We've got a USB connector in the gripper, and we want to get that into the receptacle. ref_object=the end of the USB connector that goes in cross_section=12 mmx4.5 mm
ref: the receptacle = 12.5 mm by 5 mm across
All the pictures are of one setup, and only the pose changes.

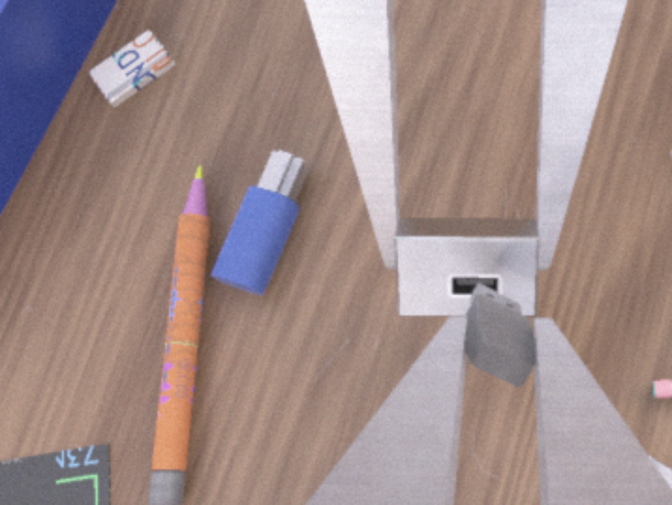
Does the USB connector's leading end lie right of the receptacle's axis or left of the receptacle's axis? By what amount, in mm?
Right, 5.2 mm

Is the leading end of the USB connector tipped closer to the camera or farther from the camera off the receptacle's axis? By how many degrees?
Farther, 5°

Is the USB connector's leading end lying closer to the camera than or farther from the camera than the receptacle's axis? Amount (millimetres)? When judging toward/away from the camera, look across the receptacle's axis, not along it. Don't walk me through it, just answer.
Closer, 0.6 mm

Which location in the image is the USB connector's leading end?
[495, 300]

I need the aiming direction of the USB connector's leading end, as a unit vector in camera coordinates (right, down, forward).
[-0.06, -0.35, 0.94]

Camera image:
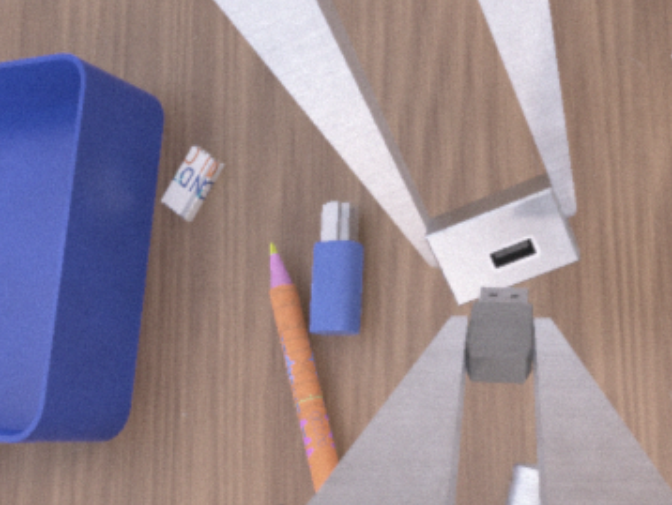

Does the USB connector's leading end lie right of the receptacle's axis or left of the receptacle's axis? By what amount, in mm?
Left, 2.2 mm

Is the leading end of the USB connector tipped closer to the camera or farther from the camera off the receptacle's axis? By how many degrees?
Farther, 2°

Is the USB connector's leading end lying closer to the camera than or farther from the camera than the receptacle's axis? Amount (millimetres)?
Farther, 2.2 mm

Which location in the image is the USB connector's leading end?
[504, 295]

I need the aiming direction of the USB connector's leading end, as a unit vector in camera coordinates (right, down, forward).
[0.02, -0.40, 0.91]

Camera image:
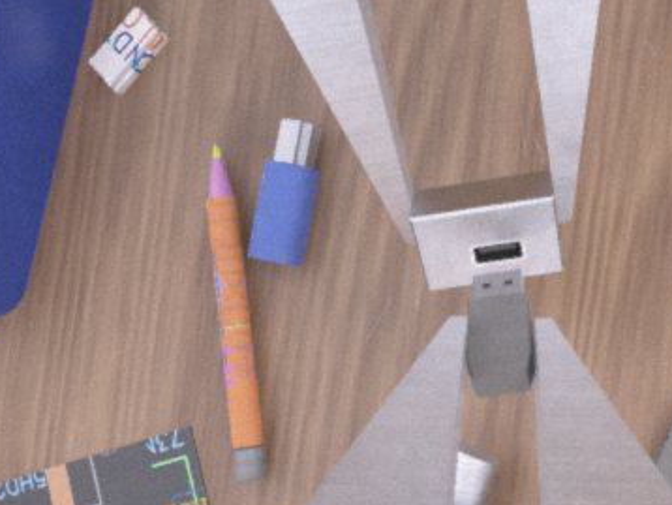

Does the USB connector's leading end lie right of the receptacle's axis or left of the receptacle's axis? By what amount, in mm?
Left, 0.1 mm

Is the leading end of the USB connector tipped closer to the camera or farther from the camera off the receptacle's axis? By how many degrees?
0°

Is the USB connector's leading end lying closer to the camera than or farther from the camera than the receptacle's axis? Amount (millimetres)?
Farther, 0.1 mm

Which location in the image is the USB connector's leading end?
[498, 278]

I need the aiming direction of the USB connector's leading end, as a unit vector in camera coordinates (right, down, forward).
[-0.03, -0.58, 0.81]

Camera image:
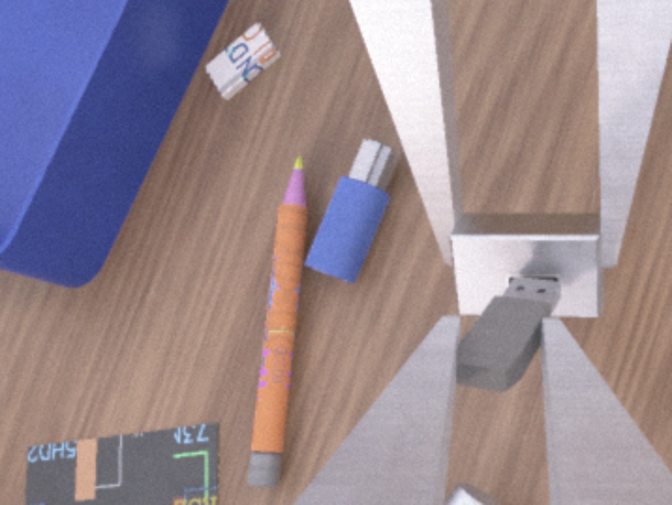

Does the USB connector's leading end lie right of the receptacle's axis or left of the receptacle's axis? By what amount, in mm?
Right, 1.2 mm

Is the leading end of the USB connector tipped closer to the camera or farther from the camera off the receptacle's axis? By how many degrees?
Closer, 5°

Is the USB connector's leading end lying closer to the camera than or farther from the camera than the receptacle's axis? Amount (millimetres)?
Closer, 1.5 mm

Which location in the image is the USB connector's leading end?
[538, 286]

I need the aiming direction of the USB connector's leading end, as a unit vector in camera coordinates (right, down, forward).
[0.32, -0.50, 0.81]

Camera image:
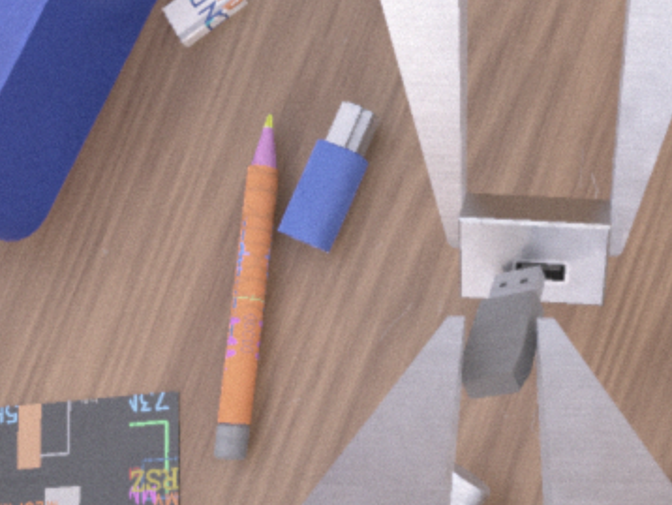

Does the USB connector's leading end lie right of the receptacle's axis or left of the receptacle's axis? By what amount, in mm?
Left, 4.8 mm

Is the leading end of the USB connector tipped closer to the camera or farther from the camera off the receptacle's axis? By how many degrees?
Closer, 6°

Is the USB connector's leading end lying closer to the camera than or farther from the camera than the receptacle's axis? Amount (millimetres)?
Farther, 0.6 mm

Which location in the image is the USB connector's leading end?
[520, 277]

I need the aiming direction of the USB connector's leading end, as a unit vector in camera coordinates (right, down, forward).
[0.16, -0.60, 0.79]

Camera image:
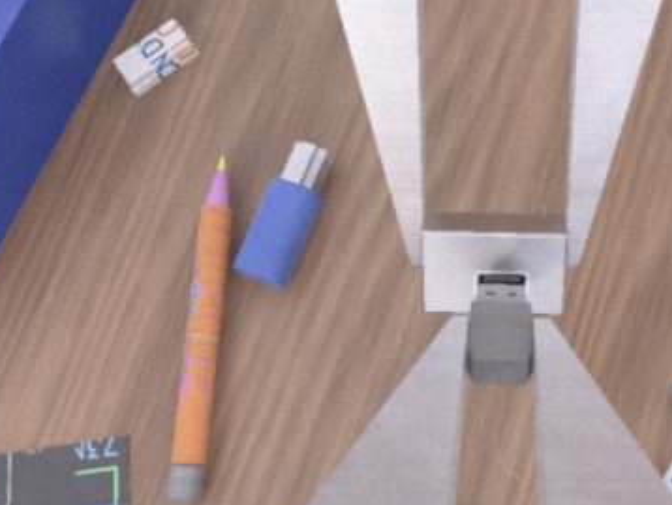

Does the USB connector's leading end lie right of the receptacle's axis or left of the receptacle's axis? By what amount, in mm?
0.0 mm

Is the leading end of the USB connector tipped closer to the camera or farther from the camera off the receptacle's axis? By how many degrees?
0°

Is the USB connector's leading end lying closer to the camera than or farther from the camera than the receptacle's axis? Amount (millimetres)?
0.0 mm

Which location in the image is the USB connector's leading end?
[501, 292]

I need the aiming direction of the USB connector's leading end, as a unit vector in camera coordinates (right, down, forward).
[-0.01, -0.43, 0.90]

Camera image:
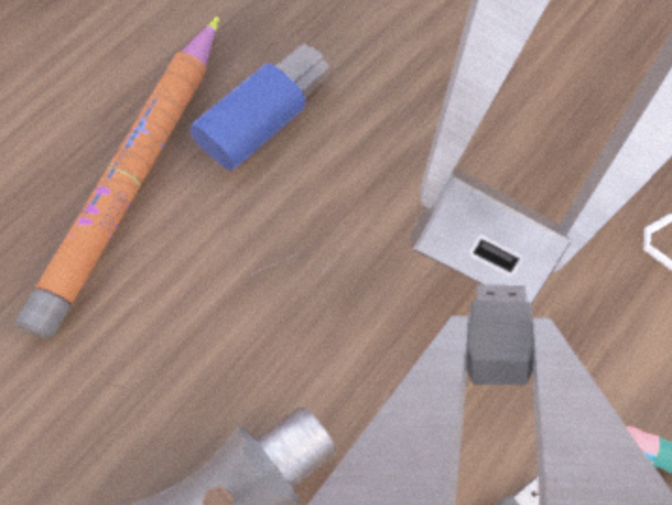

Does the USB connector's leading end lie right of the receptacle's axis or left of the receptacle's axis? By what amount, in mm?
Left, 2.1 mm

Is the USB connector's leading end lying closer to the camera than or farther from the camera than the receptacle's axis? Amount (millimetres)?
Farther, 1.7 mm

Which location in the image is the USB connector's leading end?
[501, 292]

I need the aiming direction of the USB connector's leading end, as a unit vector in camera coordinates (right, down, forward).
[-0.01, -0.43, 0.90]

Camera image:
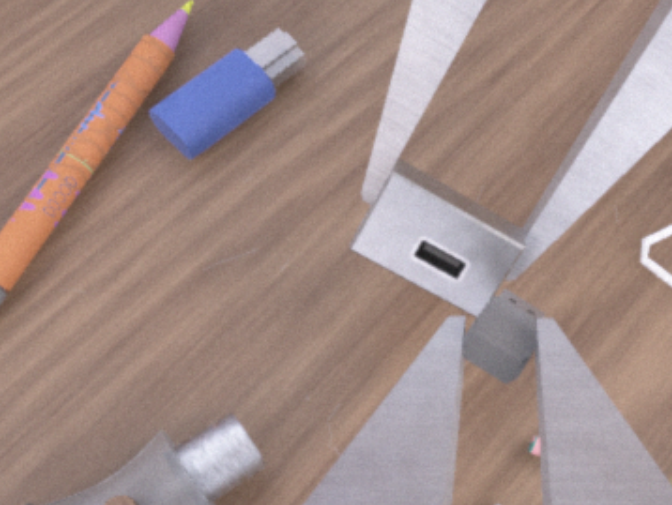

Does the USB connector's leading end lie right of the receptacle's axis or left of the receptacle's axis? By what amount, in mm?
Right, 20.1 mm

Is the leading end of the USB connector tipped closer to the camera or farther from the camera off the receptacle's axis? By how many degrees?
Farther, 7°

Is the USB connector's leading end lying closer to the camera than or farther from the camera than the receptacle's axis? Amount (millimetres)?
Farther, 12.3 mm

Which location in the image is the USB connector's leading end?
[521, 308]

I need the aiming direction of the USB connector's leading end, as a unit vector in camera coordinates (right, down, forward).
[0.16, -0.27, 0.95]
